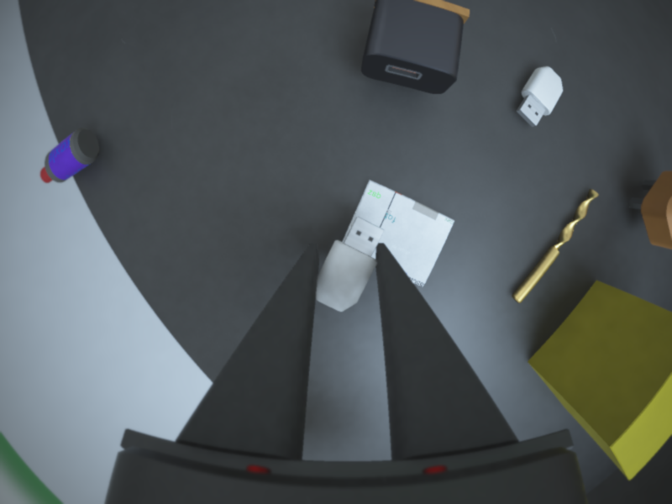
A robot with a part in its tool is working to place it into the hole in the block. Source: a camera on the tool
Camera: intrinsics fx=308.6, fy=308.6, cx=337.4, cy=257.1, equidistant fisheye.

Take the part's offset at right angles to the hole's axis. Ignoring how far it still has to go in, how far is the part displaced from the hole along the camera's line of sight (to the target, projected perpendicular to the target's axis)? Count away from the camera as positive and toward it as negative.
+4.9 mm
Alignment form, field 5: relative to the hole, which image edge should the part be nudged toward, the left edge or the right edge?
Right edge
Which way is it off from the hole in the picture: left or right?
Left
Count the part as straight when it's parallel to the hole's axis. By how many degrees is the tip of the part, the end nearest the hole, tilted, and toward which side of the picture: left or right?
14° to the right
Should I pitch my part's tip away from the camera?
No.
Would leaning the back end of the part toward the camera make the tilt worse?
Yes
